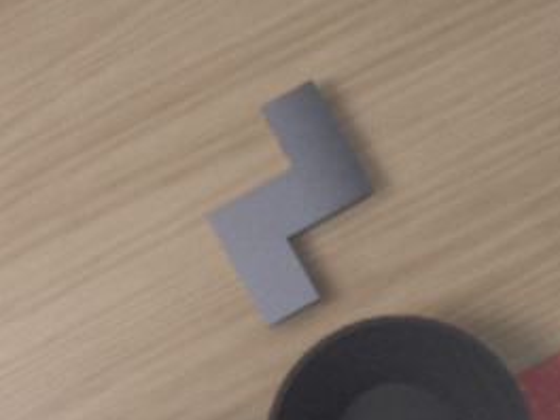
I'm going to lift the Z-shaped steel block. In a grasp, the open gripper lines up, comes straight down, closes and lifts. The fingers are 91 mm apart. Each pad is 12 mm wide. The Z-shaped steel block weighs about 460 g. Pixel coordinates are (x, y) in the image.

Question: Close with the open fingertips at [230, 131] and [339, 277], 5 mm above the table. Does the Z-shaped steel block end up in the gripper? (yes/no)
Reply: yes
